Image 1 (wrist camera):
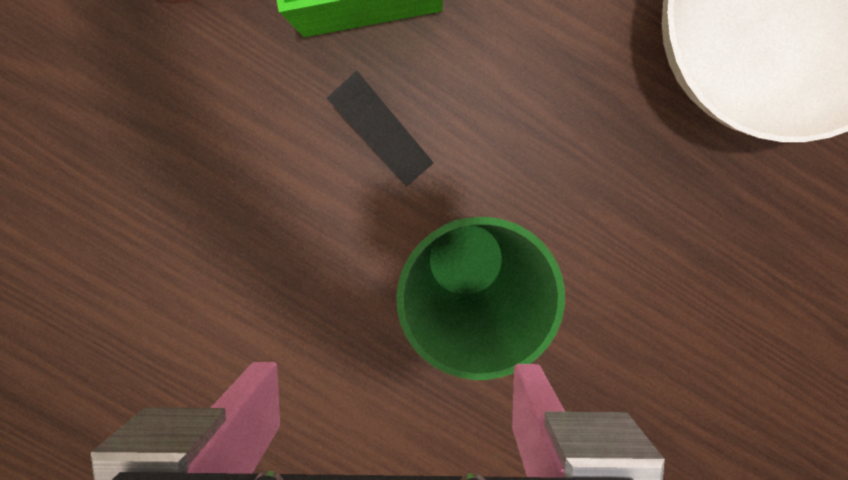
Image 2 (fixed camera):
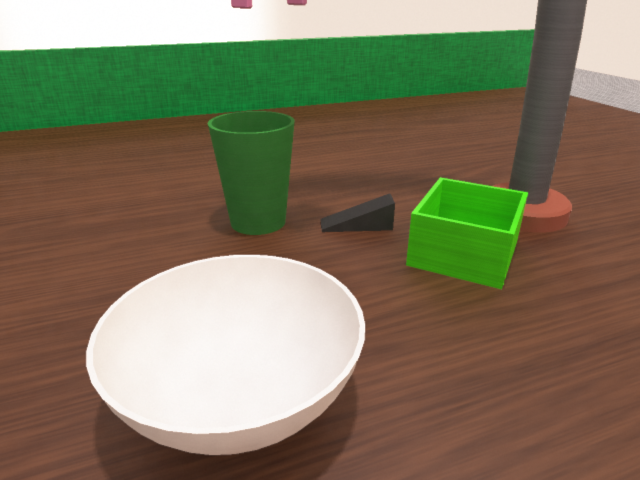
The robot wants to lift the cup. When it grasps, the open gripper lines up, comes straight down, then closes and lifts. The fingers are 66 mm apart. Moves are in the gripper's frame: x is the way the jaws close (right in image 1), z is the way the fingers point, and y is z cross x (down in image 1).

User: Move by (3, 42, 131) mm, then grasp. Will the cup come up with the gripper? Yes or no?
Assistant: No

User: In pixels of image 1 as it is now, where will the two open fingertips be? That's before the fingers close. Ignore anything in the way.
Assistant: (361, 354) and (476, 355)

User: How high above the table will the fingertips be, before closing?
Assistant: 74 mm
